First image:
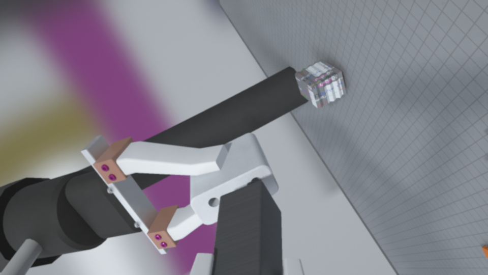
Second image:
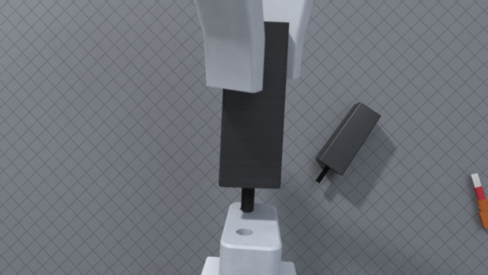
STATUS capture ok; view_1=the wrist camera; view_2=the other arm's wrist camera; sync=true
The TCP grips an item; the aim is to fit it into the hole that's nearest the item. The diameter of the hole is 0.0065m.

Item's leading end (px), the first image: (251, 185)
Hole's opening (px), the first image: (256, 182)
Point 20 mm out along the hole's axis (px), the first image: (263, 202)
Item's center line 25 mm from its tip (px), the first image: (250, 215)
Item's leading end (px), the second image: (247, 209)
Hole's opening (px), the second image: (246, 208)
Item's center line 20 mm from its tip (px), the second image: (249, 168)
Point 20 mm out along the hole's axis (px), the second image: (249, 165)
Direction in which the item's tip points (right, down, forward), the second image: [-0.04, 0.94, 0.32]
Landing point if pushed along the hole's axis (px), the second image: (247, 211)
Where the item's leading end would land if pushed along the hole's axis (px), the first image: (251, 184)
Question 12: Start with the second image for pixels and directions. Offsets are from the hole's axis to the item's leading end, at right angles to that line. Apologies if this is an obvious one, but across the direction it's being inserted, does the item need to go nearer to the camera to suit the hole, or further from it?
further
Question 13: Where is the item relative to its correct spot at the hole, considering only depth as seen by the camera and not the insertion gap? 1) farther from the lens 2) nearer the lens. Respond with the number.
2
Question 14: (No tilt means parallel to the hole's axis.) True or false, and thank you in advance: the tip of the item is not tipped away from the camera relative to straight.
False
